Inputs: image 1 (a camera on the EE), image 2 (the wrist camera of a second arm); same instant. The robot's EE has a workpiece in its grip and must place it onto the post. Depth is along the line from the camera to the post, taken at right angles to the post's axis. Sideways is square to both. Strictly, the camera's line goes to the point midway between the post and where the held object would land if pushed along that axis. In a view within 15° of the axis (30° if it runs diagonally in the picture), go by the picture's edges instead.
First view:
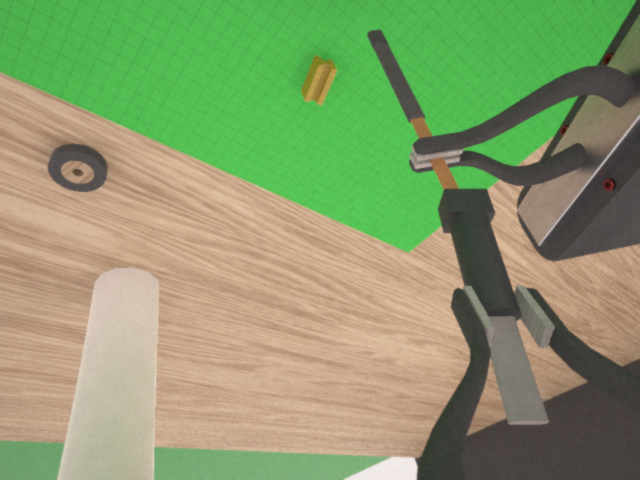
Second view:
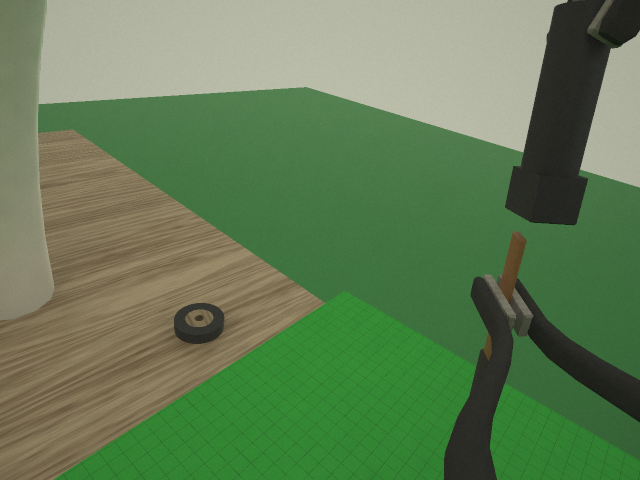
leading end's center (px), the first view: (461, 199)
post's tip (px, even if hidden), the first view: (453, 193)
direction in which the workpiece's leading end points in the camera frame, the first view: [-0.01, -0.79, 0.62]
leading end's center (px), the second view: (538, 216)
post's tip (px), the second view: (519, 236)
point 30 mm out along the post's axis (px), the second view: (553, 105)
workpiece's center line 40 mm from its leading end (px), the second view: (582, 23)
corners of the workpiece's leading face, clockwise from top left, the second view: (503, 207), (544, 210), (577, 225), (530, 222)
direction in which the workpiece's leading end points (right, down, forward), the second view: [-0.07, 0.95, 0.31]
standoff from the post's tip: 5.2 mm
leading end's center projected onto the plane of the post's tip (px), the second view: (532, 236)
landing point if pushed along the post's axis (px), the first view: (455, 186)
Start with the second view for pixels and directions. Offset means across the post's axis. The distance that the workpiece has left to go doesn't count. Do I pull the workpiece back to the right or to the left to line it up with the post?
left
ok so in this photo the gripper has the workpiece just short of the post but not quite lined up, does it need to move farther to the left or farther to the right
farther to the left
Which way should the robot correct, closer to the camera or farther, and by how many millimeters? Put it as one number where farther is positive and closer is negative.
-1.7 mm
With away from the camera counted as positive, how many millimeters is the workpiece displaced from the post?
1.7 mm
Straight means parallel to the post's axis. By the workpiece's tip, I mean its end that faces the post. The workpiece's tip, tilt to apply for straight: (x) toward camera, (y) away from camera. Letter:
y
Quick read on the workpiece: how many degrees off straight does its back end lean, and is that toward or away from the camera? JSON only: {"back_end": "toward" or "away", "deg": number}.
{"back_end": "away", "deg": 11}
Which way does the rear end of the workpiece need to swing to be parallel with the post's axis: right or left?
right
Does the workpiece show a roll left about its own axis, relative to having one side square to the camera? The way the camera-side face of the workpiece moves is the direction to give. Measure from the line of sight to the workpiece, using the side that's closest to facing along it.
no
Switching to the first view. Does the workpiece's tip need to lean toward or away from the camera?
It needs to lean toward the camera.
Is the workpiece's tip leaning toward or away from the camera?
It's leaning away from the camera.
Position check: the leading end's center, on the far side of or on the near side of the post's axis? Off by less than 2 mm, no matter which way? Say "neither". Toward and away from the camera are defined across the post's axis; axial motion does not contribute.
near side
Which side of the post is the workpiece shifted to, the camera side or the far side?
The camera side, 2.8 mm.
